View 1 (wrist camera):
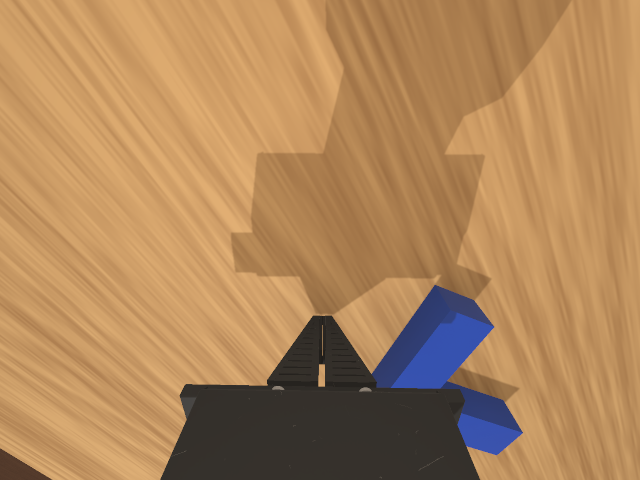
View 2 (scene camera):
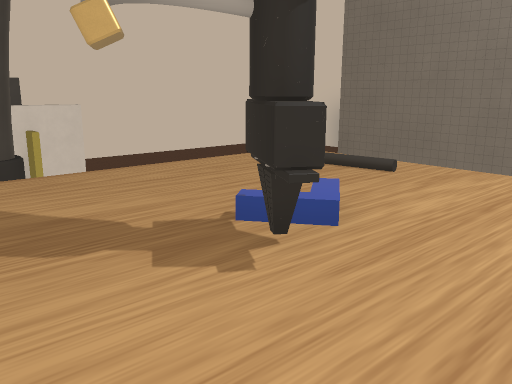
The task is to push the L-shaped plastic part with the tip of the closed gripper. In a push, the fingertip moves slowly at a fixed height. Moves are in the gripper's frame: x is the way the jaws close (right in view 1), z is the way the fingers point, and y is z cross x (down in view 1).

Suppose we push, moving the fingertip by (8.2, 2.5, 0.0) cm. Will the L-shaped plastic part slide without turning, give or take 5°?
No

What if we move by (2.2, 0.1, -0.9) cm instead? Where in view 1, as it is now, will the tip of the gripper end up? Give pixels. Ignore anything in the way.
(361, 335)
